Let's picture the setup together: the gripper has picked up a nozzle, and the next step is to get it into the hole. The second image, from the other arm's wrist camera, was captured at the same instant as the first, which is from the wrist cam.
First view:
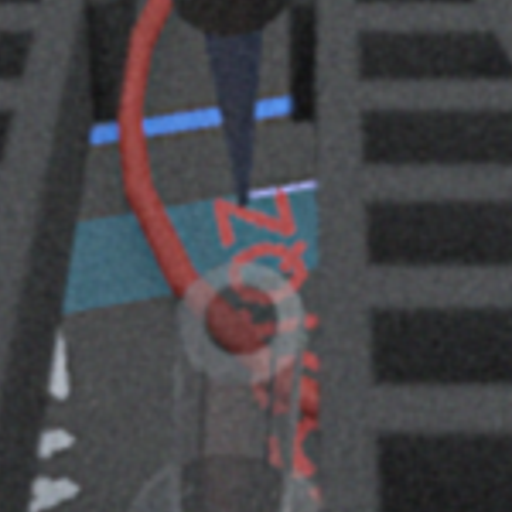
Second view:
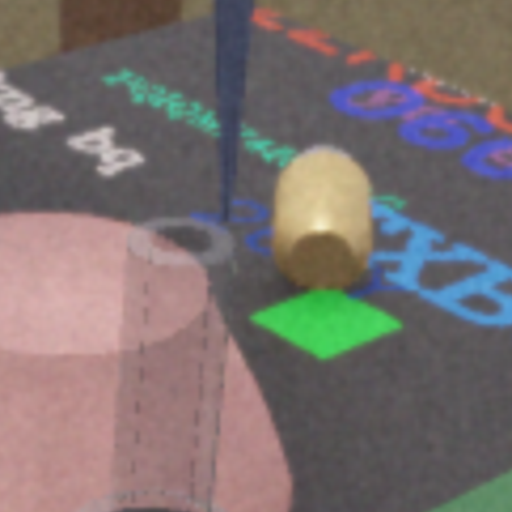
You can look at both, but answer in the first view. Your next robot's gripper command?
Tilt the nozzle's rear end 3° to the right and 10° further from the camera, pivoting on its tip. Shift the nozzle 0.1 cm to the right and 1.0 cm nearer to the camera. Then slide it straight in.
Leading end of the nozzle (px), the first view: x=242, y=202
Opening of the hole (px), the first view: x=241, y=319
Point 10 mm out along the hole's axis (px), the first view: x=244, y=267
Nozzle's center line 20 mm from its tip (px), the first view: x=238, y=118
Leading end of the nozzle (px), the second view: x=225, y=220
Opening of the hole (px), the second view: x=181, y=239
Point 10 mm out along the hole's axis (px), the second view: x=186, y=175
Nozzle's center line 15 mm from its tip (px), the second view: x=230, y=113
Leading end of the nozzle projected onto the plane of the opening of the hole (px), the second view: x=221, y=270
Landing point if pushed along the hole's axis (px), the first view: x=240, y=241
